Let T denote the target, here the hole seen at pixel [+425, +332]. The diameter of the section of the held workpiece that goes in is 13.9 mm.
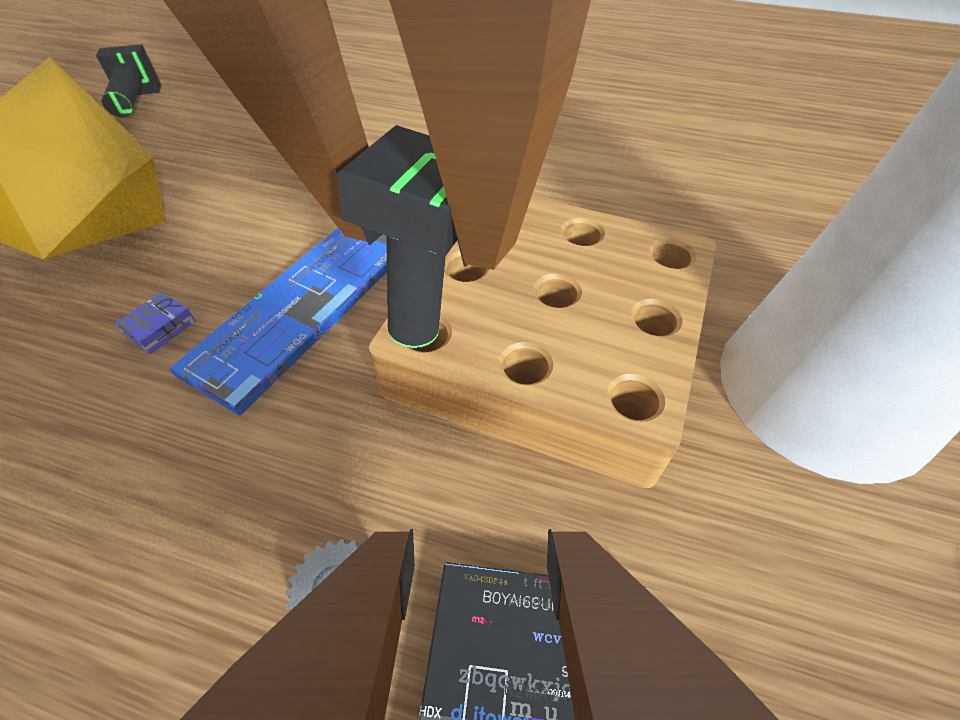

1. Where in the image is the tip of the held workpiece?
(413, 328)
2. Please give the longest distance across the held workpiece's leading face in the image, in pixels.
51 px
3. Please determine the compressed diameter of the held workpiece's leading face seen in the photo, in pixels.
36 px
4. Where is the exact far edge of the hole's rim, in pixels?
(423, 316)
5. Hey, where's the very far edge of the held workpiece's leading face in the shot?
(410, 310)
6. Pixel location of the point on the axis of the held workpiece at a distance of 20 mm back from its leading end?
(415, 271)
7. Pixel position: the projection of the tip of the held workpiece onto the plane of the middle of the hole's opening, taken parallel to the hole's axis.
(420, 374)
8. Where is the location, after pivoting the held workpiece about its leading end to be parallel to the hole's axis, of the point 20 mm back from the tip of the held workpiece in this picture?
(404, 274)
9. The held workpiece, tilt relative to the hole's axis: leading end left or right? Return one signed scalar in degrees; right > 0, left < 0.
-8
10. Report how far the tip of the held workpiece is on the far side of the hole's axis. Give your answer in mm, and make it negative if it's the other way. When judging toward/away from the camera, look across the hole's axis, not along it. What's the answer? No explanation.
-16.5
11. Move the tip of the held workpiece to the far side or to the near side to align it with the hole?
Far side
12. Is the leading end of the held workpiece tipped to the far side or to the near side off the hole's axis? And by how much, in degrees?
Near side, 2°
